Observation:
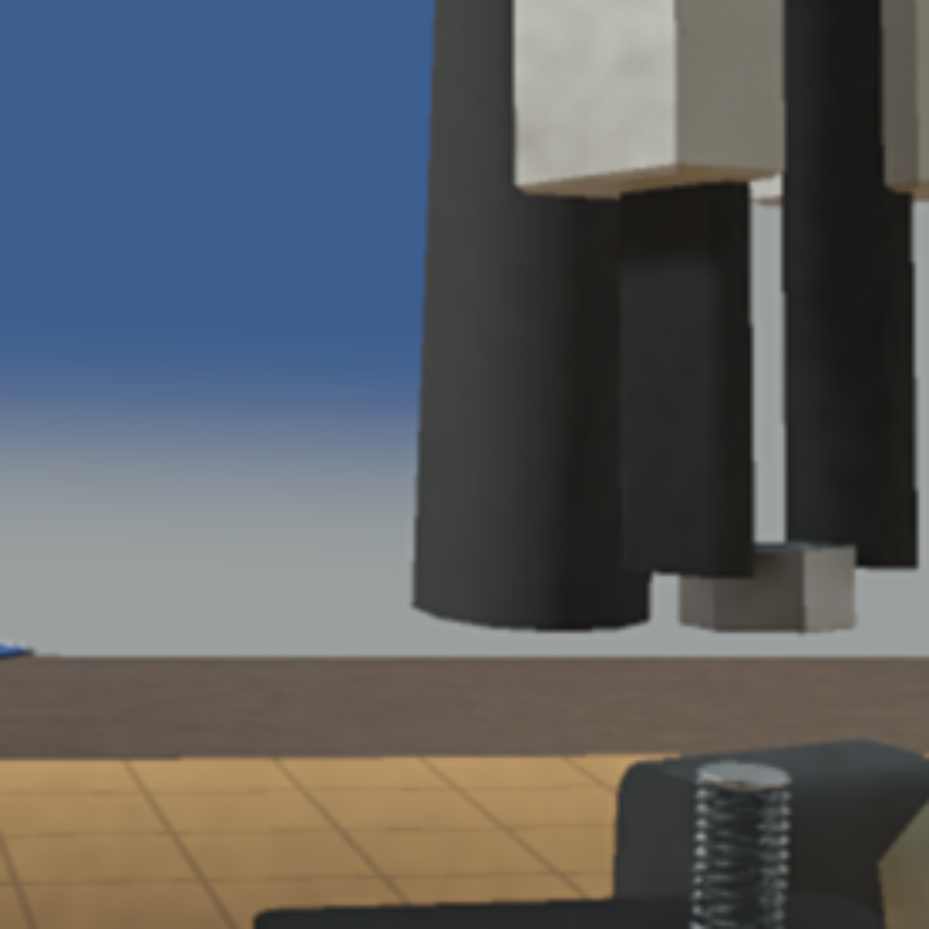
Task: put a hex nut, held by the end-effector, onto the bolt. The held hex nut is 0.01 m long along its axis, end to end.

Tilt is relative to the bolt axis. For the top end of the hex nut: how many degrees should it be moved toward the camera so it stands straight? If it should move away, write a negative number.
+4°
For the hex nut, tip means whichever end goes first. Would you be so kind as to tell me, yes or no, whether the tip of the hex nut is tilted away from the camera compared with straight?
No
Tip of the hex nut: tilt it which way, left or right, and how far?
3° to the left
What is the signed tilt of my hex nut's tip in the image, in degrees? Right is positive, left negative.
3°
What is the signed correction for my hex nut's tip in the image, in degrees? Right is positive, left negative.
-3°
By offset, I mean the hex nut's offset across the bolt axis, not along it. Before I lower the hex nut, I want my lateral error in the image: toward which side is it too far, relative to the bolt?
The right.
